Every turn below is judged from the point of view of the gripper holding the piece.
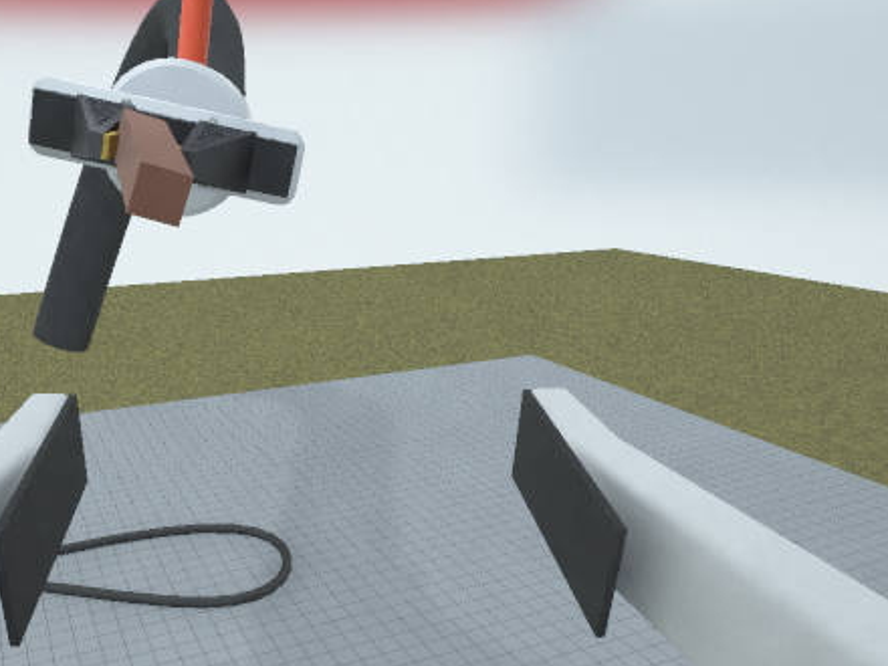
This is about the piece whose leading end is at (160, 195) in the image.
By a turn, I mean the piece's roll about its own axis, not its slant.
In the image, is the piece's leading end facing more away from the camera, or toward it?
toward
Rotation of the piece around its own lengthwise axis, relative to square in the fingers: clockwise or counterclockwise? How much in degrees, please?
8.4 degrees counterclockwise
